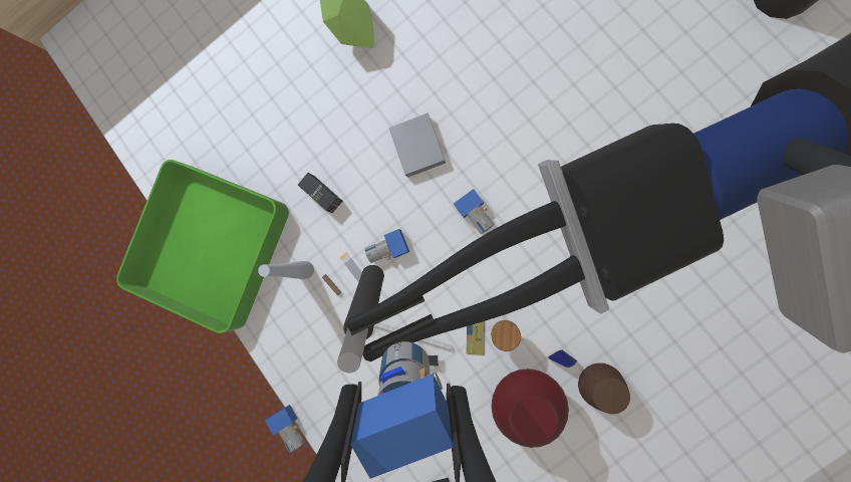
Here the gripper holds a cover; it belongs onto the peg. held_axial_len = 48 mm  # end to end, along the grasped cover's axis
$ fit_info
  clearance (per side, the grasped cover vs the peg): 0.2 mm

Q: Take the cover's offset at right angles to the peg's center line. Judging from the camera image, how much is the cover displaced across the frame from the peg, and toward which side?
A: 24.6 mm toward the right
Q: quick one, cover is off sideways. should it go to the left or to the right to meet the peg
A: to the left
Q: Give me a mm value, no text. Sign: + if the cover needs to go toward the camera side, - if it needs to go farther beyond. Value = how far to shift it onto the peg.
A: -13.6
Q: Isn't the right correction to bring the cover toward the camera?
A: No
